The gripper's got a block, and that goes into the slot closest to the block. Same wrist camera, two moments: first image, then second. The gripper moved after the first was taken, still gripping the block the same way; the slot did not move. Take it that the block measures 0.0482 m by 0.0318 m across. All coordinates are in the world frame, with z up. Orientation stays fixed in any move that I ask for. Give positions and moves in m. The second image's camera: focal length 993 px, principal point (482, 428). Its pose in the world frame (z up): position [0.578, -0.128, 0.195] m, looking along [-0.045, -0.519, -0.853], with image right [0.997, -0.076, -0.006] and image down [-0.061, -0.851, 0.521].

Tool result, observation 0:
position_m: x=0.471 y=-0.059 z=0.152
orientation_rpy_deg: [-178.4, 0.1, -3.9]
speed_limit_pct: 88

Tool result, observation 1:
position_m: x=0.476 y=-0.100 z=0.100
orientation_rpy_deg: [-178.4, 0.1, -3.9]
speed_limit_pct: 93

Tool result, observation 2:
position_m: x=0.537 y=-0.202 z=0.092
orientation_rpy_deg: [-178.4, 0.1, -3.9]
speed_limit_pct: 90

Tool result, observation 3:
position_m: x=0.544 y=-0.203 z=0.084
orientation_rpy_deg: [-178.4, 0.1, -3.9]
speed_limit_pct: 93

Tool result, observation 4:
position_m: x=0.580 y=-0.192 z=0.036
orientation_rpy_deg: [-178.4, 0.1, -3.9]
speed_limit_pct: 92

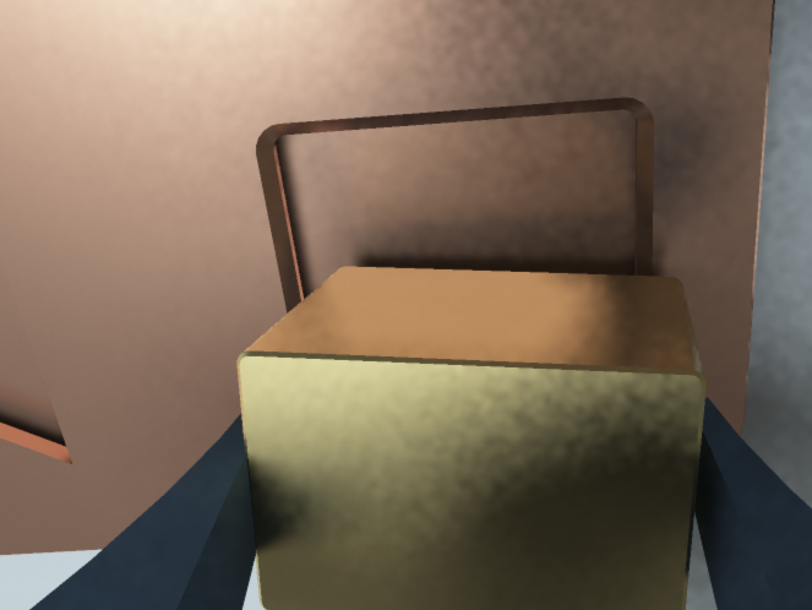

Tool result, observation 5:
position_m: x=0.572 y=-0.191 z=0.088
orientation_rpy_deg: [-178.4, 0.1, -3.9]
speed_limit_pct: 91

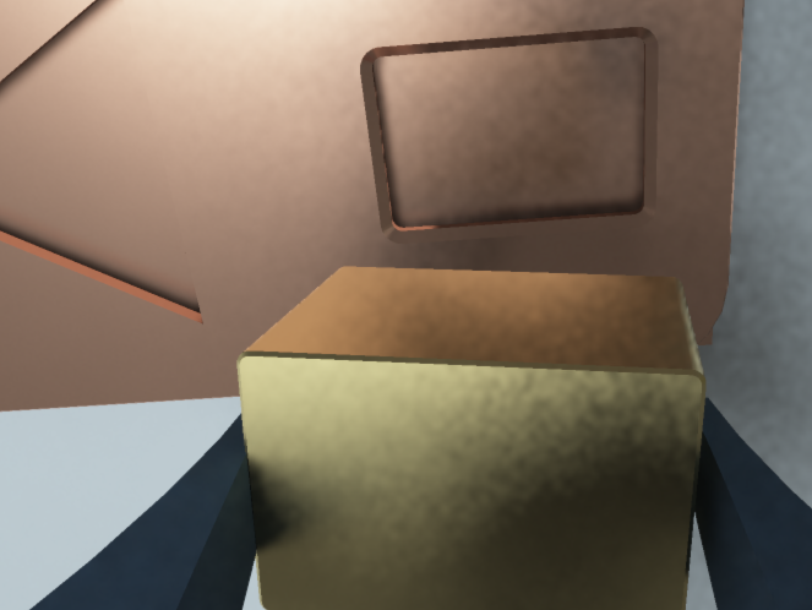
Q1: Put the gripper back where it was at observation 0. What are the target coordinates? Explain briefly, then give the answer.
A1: Now at x=0.572 y=-0.191 z=0.088
Move by x=-0.101 y=0.132 z=0.064
x: 0.572 - 0.101 = 0.471
y: -0.191 + 0.132 = -0.059
z: 0.088 + 0.064 = 0.152
So: x=0.471 y=-0.059 z=0.152

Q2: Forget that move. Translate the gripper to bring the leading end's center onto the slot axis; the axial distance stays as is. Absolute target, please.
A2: x=0.575 y=-0.173 z=0.088
